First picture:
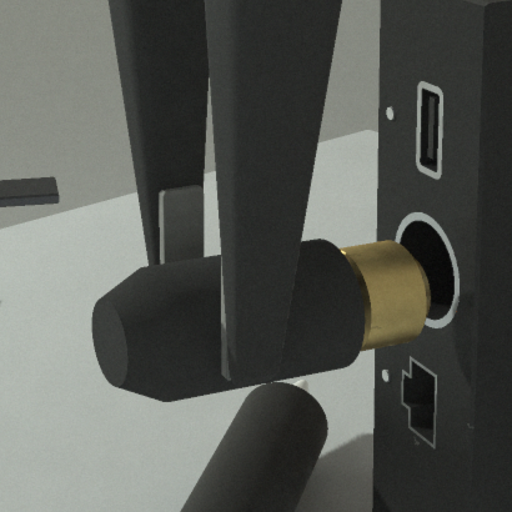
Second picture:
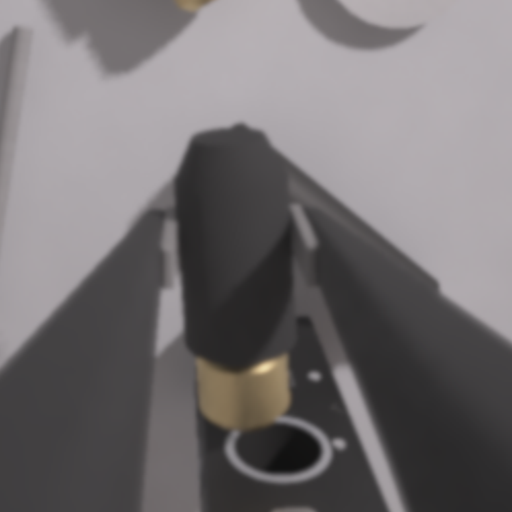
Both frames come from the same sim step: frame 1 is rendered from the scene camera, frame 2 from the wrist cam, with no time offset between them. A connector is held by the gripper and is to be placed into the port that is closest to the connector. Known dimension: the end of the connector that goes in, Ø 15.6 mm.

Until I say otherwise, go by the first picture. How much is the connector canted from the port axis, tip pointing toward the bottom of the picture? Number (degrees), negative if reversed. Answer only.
0.4
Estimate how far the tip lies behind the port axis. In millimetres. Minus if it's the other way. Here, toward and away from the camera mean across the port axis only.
-5.3
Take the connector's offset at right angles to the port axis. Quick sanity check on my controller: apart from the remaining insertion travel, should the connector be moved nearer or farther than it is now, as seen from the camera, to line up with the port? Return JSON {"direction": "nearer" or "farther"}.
{"direction": "farther"}
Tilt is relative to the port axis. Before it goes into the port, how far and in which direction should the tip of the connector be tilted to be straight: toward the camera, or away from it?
3.3° toward the camera
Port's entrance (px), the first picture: (426, 270)
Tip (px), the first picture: (408, 289)
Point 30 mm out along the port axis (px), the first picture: (251, 302)
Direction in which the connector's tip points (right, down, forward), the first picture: [0.94, -0.12, 0.32]
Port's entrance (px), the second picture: (278, 447)
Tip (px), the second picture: (244, 412)
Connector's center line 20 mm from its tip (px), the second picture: (238, 303)
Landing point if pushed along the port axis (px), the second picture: (245, 448)
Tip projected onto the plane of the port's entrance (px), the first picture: (447, 281)
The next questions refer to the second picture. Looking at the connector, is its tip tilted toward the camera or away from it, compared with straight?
away
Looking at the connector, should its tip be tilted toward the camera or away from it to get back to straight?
toward
